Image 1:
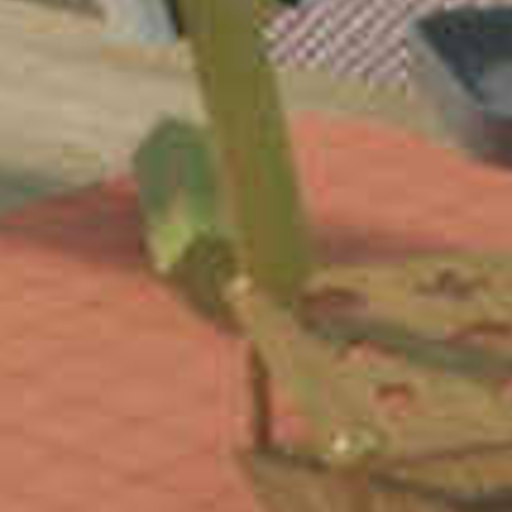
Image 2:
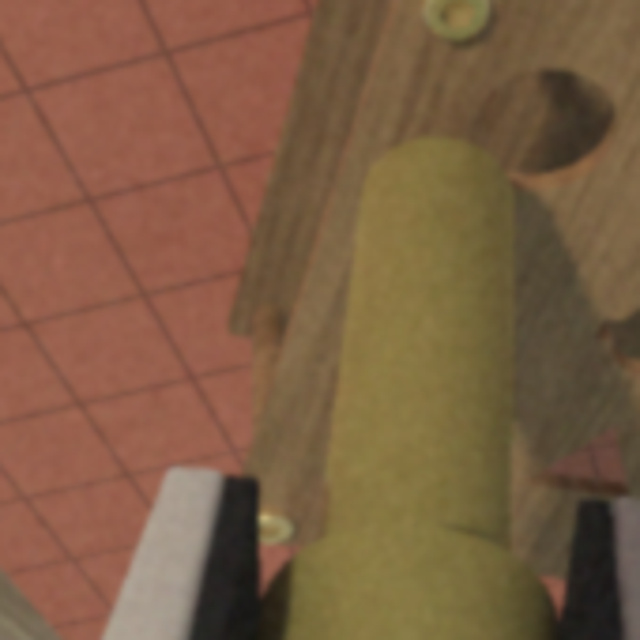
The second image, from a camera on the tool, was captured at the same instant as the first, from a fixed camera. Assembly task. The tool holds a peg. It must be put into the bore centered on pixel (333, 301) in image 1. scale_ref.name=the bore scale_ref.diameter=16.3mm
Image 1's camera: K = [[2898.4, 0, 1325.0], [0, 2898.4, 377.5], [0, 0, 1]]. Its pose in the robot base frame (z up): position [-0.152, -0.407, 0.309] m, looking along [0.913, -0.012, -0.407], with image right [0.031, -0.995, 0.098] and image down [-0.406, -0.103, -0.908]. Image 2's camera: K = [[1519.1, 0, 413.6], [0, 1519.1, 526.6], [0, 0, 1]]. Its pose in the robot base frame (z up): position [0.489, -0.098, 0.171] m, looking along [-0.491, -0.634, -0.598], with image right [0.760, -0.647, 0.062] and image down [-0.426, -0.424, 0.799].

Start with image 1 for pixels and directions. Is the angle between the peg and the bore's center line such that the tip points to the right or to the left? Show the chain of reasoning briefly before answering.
Tip at (288, 307)
50 mm back along its center line: (239, 90)
If it were straight, that would be at (277, 91)
The difference has a component of 38.7 px to the left
At about 5.01 px/mm, that's 38.7 / 5.01 = 7.7 mm
Its rear end leans asin(7.7 / 50) = 9° that way, so its tip points to the right
=> Right
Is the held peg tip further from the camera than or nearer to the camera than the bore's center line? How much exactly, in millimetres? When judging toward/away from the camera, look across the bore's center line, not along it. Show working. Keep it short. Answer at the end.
Image 1: tip at (288, 307), bore at (333, 301)
Image 2: tip at (441, 152), bore at (542, 132)
Let g be the gap along the axis, d the offset away from image 1's camera, and s the offset to the right in image 1
s ≈ -9.3 mm
In image 1 it looks -0.9 mm out along the axis: 0.92 g + 0.39 d = -0.9
In image 2 it looks -0.1 mm out along the axis: 0.64 g - 0.58 d + 0.51 s = -0.1
Solving: g = 1.6 mm, d = -6.2 mm
=> Nearer, 6.2 mm
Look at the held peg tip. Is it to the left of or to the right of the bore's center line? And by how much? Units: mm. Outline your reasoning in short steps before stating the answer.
Tip at (288, 307), bore at (333, 301)
Gap along the axis ≈ 1.7 mm
Pushed straight in, it lands at (289, 314)
Its miss has a component of 44.7 px to the left
Scale that way ≈ 4.79 px/mm
Offset = 44.7 / 4.79 = 9.3 mm
=> Left, 9.3 mm
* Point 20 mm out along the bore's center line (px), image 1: (329, 218)
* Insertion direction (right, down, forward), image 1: [-0.10, 0.91, 0.41]
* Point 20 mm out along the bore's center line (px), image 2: (565, 260)
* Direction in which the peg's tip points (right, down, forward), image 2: [0.05, -0.72, 0.69]
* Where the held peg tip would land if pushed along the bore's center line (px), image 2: (440, 142)
